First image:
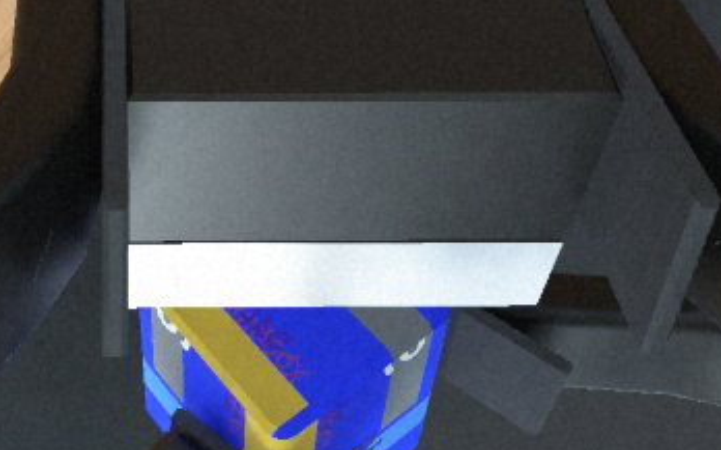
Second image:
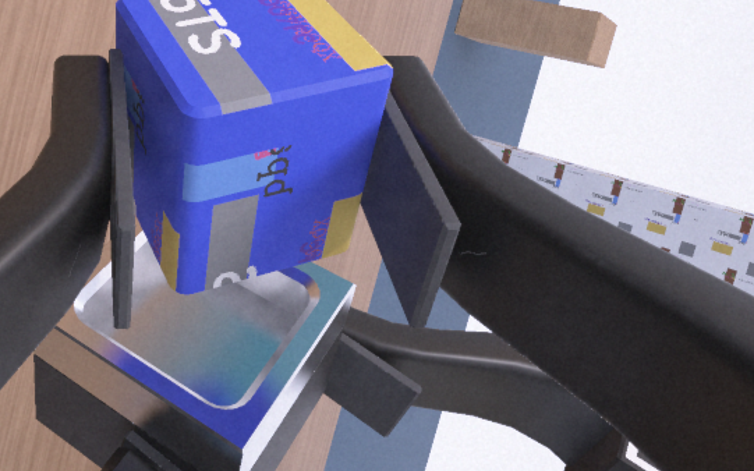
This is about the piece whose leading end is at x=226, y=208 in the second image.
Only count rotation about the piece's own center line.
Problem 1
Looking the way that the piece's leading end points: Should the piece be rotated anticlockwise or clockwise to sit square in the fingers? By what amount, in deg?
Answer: clockwise, 17 degrees
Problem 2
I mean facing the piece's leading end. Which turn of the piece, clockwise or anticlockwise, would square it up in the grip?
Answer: anticlockwise
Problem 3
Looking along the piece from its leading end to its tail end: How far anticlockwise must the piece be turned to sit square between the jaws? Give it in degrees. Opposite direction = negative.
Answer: 17
